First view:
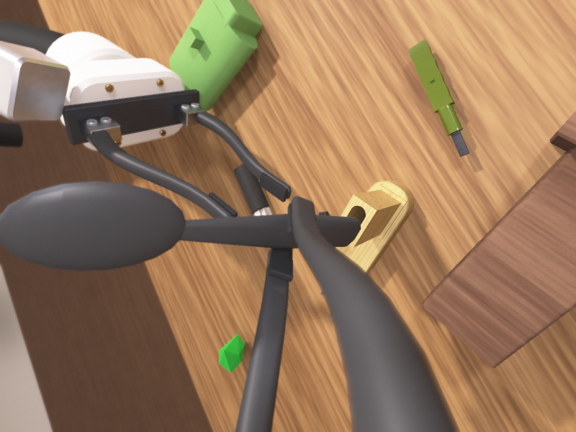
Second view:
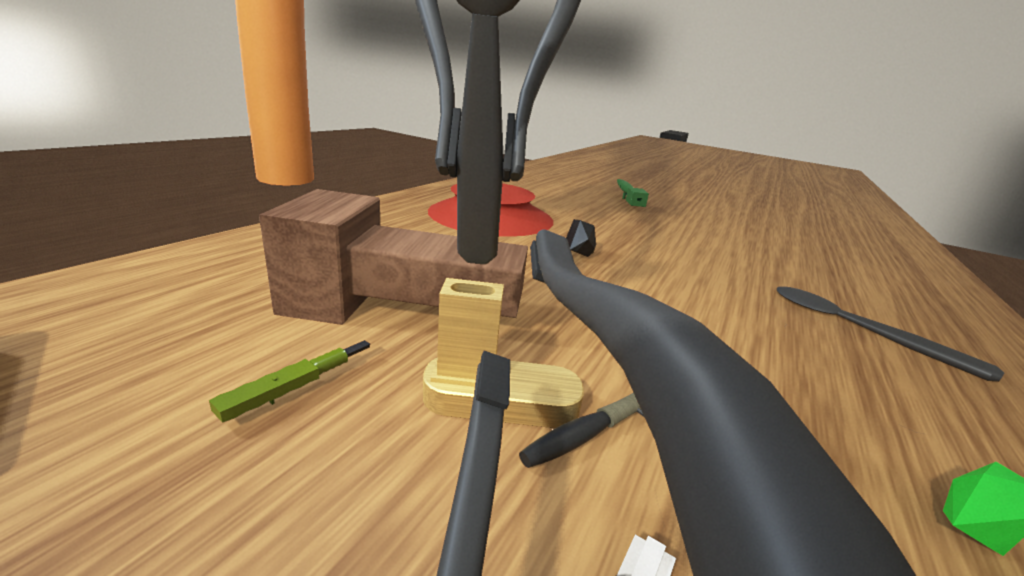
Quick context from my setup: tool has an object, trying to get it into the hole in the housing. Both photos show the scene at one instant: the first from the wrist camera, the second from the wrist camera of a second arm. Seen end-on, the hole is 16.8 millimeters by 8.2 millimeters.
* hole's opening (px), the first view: [353, 221]
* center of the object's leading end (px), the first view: [354, 232]
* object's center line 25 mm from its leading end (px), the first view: [315, 231]
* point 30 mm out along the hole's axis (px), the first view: [321, 231]
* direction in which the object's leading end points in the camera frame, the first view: [0.76, 0.04, 0.65]
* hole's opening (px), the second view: [472, 288]
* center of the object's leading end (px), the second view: [477, 260]
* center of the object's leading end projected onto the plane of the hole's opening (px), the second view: [475, 282]
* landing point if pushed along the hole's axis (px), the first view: [362, 229]
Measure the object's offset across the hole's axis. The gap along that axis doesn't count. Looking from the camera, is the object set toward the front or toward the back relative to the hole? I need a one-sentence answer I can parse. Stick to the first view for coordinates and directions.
It is set toward the front.
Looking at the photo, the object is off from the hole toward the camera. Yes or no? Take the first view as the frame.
Yes
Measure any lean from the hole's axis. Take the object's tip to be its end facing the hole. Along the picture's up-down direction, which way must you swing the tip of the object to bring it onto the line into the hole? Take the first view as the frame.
Upward
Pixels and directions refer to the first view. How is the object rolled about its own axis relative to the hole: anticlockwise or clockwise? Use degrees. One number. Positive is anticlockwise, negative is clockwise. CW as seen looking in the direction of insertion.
1
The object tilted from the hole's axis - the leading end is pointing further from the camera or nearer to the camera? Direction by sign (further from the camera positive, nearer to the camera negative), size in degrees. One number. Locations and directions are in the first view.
-9
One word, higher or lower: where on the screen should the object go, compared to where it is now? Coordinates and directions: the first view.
higher
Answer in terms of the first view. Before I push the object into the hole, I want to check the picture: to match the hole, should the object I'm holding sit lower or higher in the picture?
higher
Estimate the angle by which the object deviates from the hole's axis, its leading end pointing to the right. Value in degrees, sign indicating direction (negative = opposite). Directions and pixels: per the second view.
2
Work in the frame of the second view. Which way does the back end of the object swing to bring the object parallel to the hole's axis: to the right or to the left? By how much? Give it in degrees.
2° right
